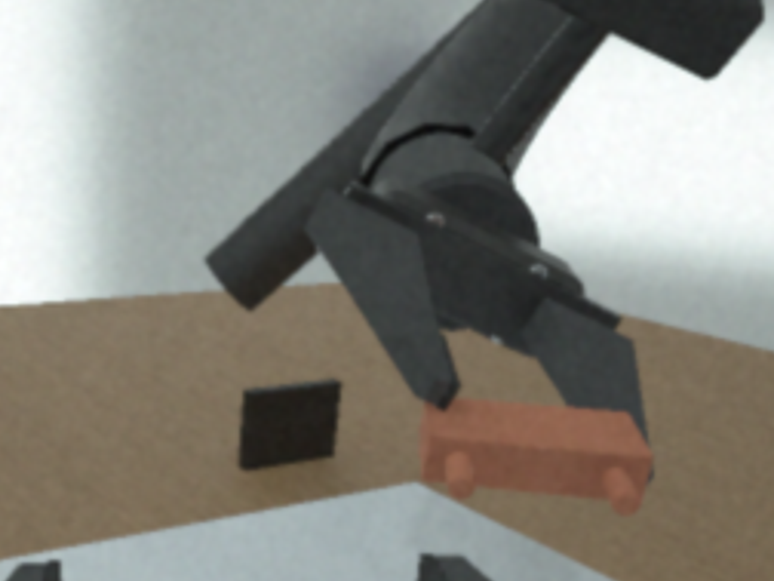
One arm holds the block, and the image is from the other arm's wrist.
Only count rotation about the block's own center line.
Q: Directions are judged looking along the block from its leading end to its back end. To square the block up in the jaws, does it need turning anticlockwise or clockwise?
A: Clockwise

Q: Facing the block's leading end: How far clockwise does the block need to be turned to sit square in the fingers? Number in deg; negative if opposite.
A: 22.5

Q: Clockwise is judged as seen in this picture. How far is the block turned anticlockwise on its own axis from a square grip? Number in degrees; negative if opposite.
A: 22.5

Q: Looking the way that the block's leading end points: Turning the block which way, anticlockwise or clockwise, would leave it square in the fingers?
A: Anticlockwise
